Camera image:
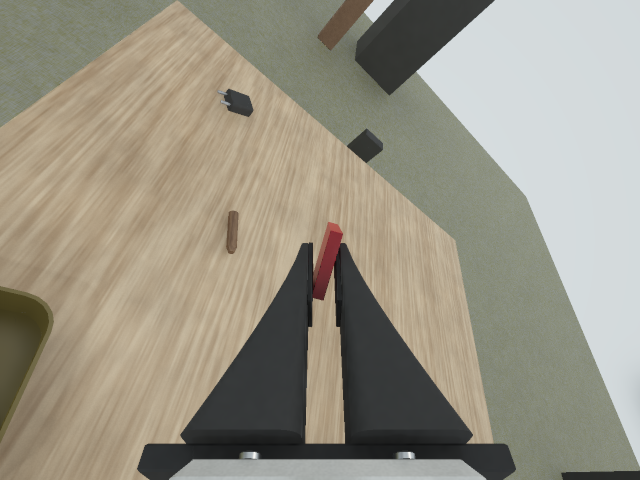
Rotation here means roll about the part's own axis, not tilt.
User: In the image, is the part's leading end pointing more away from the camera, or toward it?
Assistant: Away
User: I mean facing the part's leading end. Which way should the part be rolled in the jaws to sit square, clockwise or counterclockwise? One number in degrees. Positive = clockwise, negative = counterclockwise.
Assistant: 16
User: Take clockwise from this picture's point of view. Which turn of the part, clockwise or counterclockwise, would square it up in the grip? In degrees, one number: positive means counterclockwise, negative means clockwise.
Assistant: 16
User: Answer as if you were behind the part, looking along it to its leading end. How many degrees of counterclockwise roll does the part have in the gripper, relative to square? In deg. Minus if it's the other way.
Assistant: -16
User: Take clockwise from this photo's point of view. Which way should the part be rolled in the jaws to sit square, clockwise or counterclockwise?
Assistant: Counterclockwise
